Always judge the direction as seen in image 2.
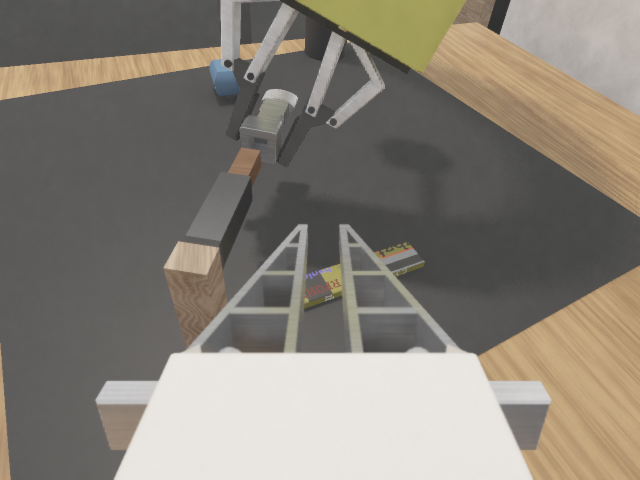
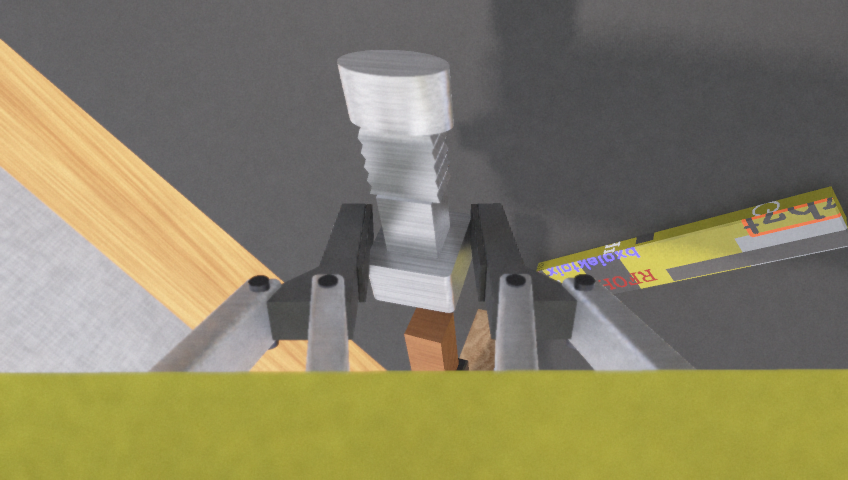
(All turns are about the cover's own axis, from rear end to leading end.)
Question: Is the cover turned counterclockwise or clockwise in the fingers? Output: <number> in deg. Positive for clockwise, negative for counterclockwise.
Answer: 17
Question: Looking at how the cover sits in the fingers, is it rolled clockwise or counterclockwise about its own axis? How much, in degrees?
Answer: 17° clockwise
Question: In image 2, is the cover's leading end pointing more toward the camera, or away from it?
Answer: away
